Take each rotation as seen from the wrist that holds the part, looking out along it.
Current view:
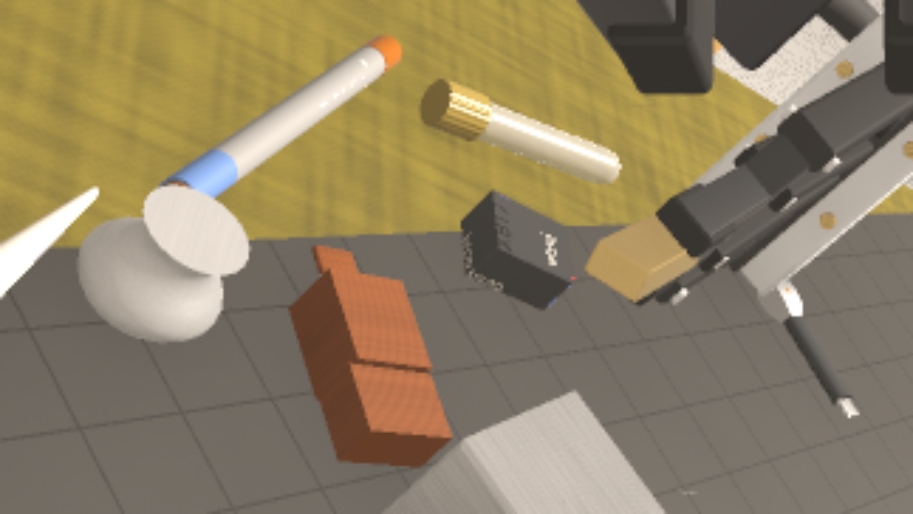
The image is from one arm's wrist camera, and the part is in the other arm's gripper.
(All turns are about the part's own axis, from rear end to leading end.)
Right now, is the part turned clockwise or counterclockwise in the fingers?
Clockwise

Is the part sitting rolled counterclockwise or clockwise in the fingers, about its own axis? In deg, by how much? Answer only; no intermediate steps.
Clockwise, 20°
